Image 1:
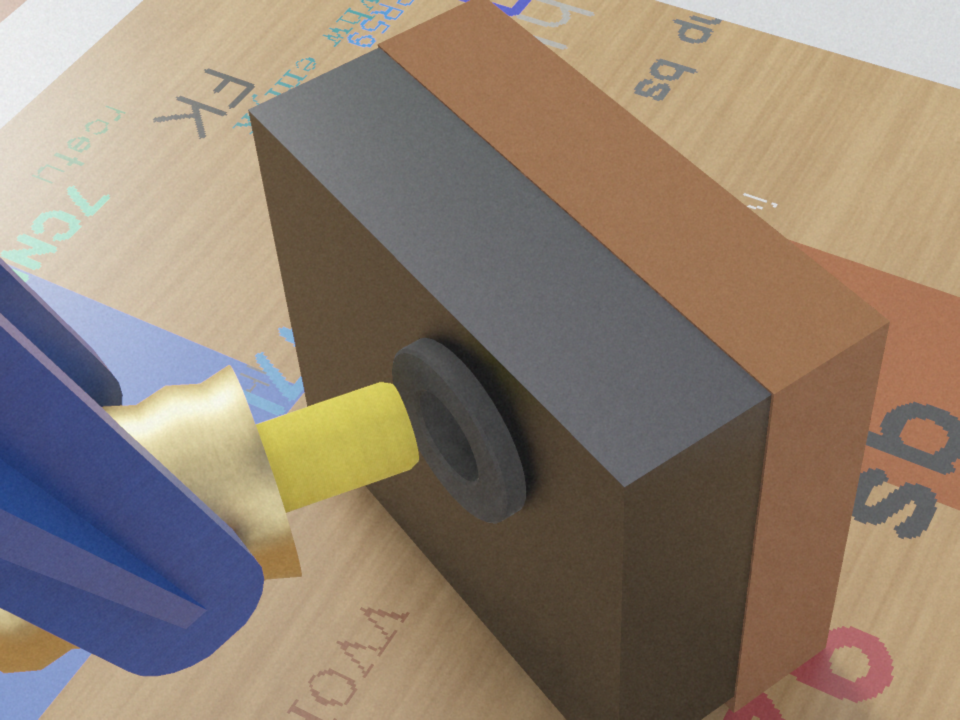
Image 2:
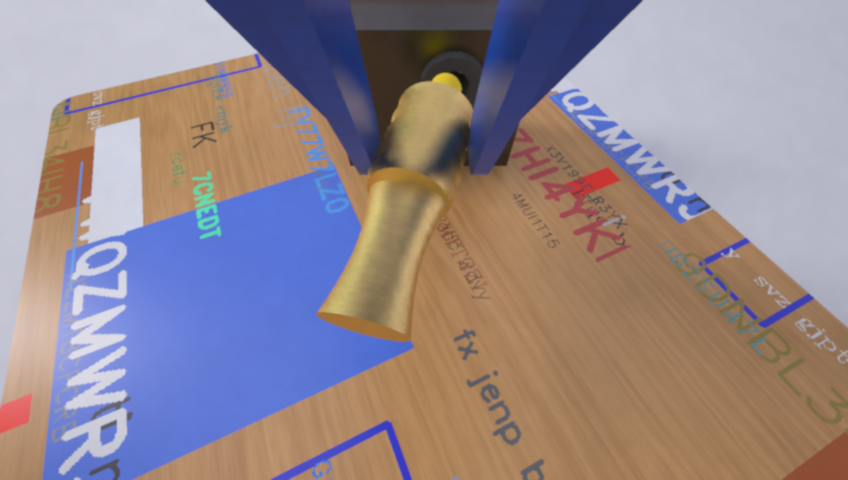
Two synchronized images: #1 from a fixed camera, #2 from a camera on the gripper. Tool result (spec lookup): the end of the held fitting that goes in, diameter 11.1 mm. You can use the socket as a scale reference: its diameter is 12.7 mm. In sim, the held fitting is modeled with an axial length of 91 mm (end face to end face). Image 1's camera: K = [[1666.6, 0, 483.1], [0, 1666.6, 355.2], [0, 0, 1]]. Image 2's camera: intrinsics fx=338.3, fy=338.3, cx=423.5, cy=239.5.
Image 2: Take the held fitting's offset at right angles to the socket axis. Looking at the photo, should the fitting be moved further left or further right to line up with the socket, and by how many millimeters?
Further right, 2.1 mm
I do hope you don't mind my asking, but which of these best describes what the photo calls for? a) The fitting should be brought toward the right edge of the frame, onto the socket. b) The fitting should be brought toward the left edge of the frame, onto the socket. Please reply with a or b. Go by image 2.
a
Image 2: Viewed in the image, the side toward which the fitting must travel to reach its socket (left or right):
Right
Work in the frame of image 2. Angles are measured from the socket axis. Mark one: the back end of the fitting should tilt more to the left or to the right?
right
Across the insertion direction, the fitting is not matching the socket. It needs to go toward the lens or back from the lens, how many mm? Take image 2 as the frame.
Back from the lens, 3.9 mm.
